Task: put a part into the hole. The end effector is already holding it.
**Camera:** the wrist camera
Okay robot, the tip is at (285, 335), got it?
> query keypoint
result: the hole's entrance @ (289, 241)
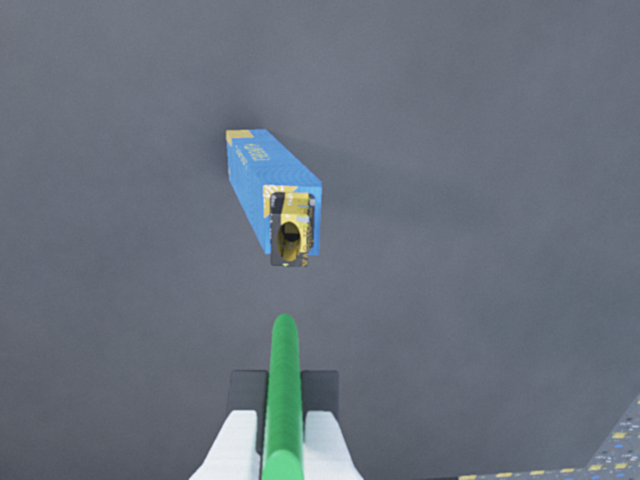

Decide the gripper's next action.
Tilt the part's back end 3° left and 11° to the far side, pivoting on its tip. Turn it 3° clockwise, as seen from its back end. Move the part 2.9 mm left and 11.5 mm to the near side. Then guide it straight in.
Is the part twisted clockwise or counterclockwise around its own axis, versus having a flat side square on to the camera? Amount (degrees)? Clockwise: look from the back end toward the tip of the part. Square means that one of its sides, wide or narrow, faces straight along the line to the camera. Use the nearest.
3° counterclockwise
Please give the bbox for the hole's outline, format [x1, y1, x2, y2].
[276, 221, 301, 260]
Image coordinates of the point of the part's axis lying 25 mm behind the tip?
(284, 385)
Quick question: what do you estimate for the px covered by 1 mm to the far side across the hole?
2.5
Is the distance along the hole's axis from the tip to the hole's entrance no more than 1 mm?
No
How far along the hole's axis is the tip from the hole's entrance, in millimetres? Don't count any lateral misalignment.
39.4 mm
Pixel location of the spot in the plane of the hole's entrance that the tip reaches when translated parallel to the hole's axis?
(293, 269)
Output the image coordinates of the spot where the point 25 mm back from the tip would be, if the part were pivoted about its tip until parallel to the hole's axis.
(277, 400)
